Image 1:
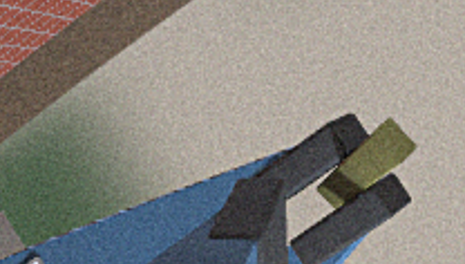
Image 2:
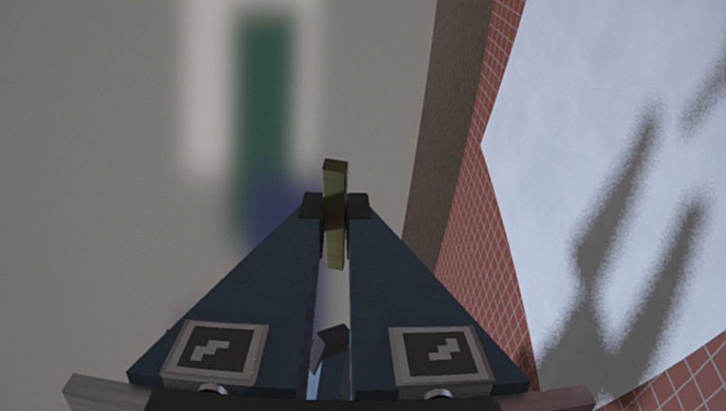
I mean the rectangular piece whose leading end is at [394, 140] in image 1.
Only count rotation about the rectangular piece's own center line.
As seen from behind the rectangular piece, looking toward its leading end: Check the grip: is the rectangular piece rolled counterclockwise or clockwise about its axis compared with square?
clockwise

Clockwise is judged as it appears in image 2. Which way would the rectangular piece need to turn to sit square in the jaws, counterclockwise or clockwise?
counterclockwise

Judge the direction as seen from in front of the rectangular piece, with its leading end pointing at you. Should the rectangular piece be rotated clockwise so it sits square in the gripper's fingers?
yes

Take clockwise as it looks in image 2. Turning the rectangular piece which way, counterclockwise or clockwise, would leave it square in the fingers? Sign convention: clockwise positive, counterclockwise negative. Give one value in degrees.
-10
